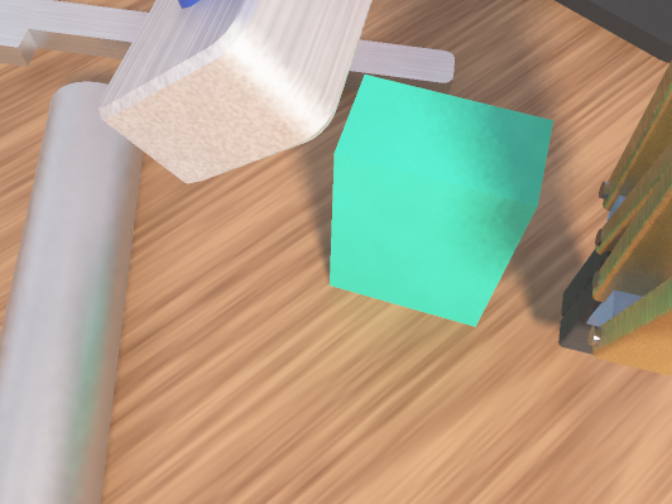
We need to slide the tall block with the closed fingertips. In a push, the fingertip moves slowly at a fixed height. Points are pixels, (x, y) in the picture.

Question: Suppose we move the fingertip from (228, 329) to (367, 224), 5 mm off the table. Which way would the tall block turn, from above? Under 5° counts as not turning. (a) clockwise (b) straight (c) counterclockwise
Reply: a
